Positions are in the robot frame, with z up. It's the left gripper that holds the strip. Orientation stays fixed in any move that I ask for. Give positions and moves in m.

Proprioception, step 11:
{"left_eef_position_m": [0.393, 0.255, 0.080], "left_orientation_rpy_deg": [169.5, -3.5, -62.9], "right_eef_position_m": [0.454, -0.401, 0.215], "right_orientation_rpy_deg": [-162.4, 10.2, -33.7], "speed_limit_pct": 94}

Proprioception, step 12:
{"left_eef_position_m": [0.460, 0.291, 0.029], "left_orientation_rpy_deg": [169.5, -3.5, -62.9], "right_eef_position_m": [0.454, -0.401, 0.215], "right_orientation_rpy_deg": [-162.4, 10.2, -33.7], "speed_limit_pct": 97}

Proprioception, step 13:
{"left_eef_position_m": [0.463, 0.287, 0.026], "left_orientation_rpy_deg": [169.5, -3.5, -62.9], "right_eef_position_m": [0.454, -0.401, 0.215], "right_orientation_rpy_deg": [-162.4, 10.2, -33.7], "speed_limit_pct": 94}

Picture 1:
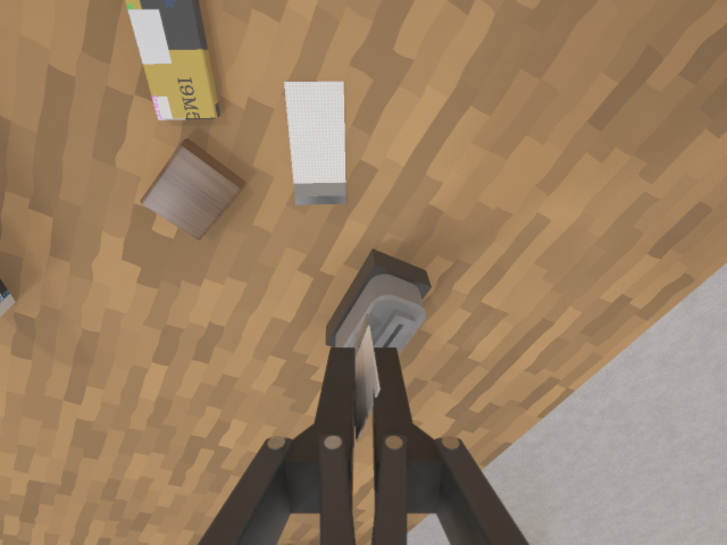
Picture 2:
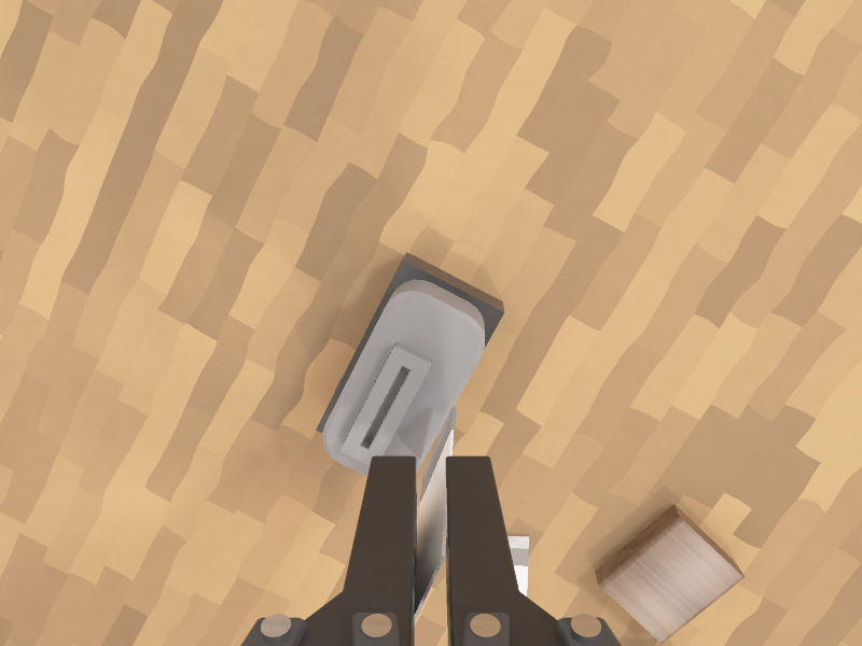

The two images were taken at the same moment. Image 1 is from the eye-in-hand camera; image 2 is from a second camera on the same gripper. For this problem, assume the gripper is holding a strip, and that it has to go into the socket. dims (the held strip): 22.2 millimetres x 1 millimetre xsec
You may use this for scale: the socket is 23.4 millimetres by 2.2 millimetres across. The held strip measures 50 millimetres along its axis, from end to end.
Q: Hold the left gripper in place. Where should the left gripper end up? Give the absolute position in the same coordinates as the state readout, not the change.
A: [0.463, 0.287, 0.026]
